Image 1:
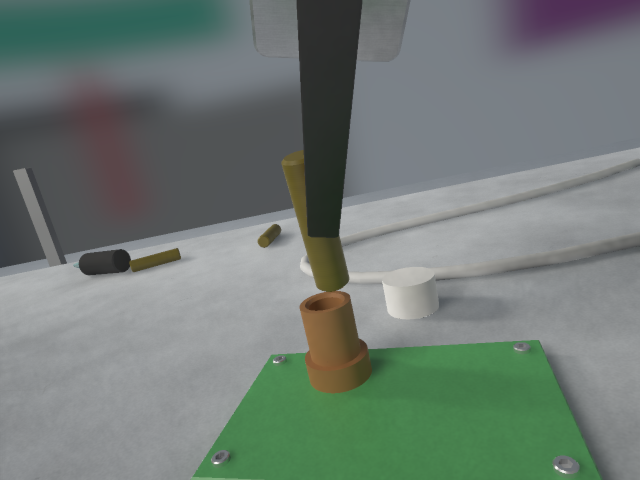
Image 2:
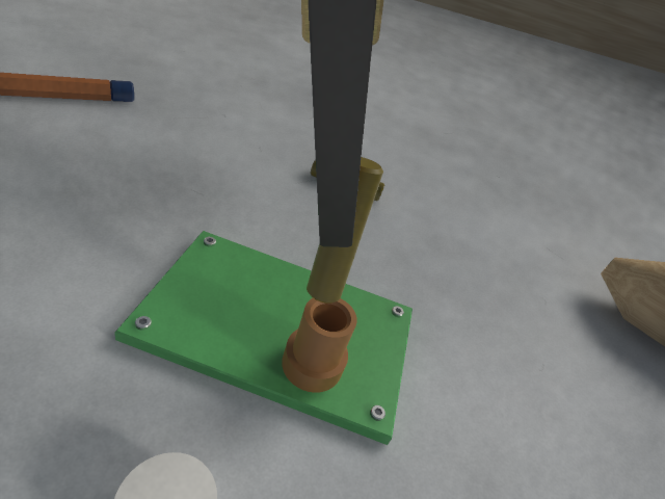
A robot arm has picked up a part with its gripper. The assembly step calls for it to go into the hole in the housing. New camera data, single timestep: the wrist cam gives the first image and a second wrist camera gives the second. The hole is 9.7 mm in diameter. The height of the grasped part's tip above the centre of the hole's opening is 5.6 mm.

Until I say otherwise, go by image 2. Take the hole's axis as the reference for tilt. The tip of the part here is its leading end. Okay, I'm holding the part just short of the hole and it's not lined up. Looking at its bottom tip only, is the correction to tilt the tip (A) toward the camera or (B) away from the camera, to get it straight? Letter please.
B
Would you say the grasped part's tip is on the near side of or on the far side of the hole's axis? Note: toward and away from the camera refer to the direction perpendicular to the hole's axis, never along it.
Far side
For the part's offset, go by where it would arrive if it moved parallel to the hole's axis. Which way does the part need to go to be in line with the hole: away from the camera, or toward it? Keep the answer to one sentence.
It needs to go toward the camera.
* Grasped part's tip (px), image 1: [333, 283]
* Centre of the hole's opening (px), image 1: [324, 301]
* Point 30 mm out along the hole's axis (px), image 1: [302, 198]
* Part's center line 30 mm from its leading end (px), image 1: [306, 182]
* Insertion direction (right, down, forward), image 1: [0.20, 0.95, 0.24]
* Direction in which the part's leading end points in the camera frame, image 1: [0.23, 0.87, 0.45]
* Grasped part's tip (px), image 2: [323, 293]
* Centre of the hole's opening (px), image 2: [330, 315]
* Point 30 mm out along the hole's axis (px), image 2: [362, 230]
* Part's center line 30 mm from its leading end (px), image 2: [355, 190]
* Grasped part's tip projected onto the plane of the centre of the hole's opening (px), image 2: [318, 307]
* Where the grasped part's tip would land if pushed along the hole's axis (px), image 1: [337, 301]
